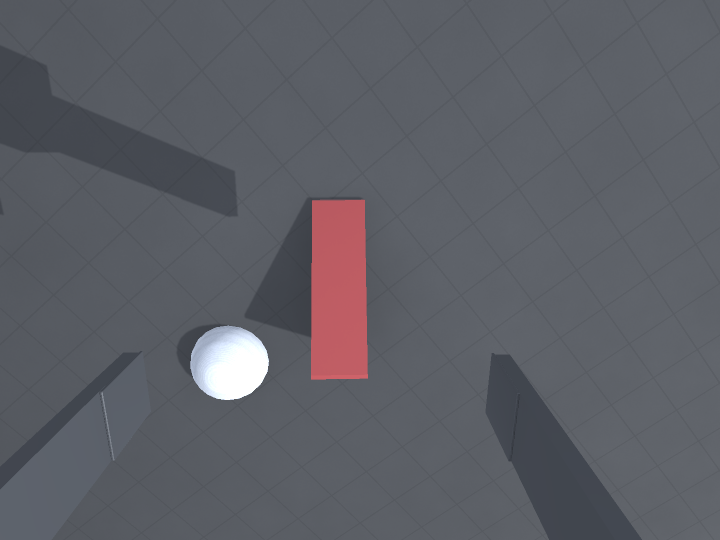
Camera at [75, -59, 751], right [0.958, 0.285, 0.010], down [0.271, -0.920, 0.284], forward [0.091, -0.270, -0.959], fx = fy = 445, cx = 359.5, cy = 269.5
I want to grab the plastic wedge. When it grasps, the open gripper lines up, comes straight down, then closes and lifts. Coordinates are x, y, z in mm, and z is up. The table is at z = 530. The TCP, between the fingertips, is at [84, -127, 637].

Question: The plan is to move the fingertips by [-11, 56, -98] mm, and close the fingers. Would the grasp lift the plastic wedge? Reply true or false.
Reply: false

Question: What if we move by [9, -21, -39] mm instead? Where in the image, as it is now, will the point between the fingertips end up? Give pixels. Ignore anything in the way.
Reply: [336, 380]

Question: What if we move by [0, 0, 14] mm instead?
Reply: [314, 410]

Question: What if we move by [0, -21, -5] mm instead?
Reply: [302, 431]

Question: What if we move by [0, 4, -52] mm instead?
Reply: [331, 304]
